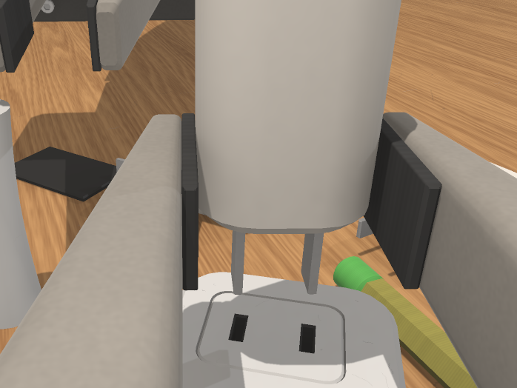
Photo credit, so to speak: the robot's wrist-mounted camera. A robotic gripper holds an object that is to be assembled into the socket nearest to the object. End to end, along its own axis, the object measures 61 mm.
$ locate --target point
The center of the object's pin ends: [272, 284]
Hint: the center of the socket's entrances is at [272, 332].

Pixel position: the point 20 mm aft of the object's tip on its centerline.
[280, 184]
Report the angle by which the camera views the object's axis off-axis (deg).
53
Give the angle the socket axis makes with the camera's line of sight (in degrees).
49
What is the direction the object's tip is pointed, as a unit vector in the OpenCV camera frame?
[0.01, 0.89, 0.46]
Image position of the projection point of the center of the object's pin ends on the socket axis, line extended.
[276, 285]
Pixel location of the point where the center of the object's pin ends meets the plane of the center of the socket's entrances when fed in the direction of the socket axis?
[268, 331]
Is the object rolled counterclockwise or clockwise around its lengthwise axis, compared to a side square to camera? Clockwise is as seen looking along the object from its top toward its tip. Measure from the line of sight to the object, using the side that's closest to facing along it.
Counterclockwise
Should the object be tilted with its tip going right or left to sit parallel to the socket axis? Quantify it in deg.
0°
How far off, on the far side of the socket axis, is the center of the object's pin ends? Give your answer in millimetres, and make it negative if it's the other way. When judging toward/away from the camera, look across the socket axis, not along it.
0.1
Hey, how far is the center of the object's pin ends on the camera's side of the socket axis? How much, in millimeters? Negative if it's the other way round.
-0.1
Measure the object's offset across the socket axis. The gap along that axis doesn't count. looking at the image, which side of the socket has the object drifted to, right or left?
left
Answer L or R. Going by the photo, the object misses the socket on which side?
L
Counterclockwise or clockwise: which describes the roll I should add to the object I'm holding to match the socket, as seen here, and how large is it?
Clockwise, 14°.
